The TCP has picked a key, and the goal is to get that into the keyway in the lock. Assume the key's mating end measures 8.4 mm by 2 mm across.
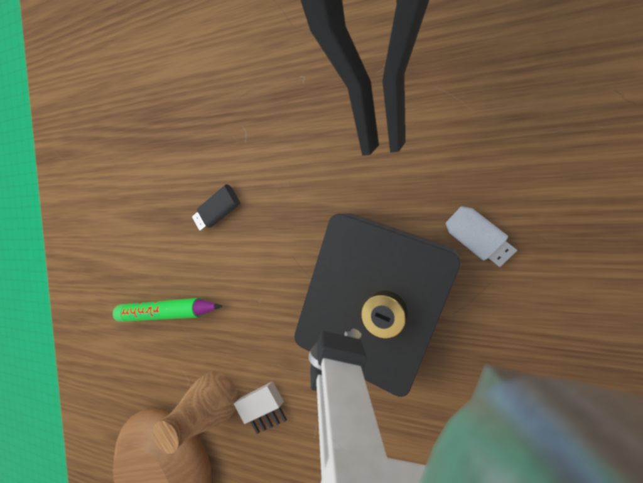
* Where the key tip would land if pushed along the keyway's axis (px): [364, 318]
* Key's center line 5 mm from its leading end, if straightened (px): [352, 334]
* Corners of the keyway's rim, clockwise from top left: [376, 312], [390, 318], [389, 322], [374, 316]
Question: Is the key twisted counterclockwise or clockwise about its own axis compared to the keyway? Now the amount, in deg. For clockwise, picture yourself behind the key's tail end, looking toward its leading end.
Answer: 2° counterclockwise
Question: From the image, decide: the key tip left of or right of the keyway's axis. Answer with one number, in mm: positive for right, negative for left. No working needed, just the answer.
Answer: -11.2
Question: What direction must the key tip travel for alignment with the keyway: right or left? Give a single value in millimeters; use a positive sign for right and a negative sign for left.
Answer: 11.2
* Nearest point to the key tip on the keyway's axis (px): [375, 329]
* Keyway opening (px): [382, 317]
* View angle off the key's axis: 25°
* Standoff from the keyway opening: 20.6 mm
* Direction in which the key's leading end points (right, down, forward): [0.37, -0.07, 0.93]
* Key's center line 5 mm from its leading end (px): [352, 334]
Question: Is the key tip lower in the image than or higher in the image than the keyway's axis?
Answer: Lower
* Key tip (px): [355, 330]
